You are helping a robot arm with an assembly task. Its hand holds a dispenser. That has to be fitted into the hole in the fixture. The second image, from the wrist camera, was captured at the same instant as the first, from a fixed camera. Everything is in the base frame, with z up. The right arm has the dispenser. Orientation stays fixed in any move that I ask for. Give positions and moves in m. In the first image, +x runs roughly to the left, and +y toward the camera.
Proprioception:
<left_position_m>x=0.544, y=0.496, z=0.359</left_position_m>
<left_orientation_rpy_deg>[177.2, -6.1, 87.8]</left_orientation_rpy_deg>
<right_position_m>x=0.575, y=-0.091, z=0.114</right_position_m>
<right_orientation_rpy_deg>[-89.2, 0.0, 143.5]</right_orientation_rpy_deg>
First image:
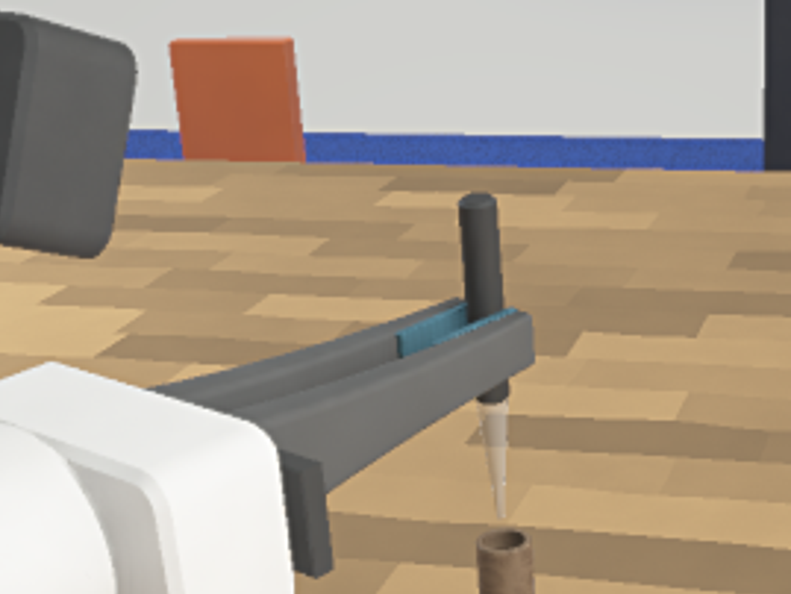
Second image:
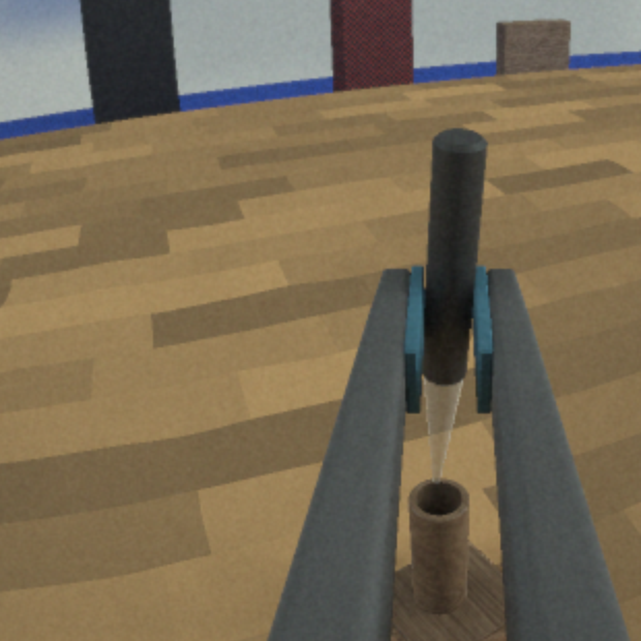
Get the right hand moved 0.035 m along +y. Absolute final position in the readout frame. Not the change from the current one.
x=0.575, y=-0.056, z=0.114
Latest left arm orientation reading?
[177.2, -6.1, 87.8]
